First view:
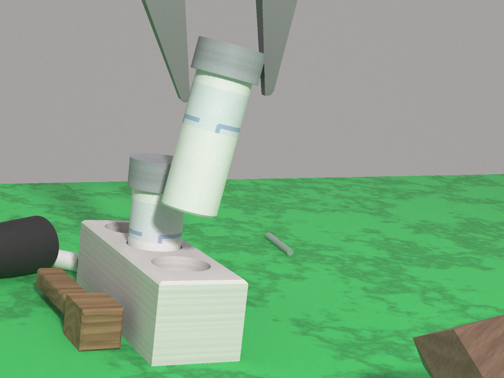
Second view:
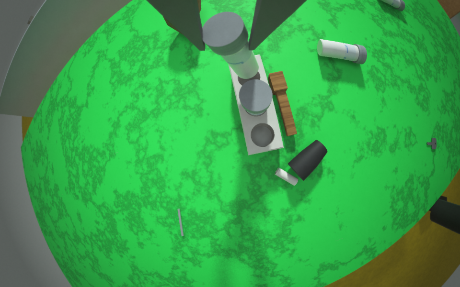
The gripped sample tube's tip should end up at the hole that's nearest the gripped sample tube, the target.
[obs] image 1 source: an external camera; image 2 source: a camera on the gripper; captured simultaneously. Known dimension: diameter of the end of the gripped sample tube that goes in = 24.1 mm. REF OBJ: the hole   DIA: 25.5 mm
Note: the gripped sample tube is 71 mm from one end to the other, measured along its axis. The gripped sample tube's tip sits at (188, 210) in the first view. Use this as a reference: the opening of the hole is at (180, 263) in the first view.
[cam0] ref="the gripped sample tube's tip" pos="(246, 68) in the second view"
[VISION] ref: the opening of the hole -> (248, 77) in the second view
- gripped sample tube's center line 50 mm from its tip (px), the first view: (219, 94)
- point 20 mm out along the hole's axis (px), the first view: (185, 217)
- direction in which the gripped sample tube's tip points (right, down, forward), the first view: [-0.26, 0.96, 0.10]
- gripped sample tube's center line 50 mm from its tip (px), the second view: (231, 43)
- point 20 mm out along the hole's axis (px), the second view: (248, 70)
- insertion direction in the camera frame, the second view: [0.15, 0.00, 0.99]
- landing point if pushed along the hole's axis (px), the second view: (248, 76)
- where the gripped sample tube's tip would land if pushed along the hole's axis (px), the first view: (183, 264)
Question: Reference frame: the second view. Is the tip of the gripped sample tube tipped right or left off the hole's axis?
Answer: right
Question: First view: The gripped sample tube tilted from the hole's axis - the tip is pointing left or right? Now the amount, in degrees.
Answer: left, 9 degrees
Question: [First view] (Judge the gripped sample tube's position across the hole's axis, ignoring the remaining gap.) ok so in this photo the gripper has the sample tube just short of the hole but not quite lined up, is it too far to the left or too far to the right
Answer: too far to the right
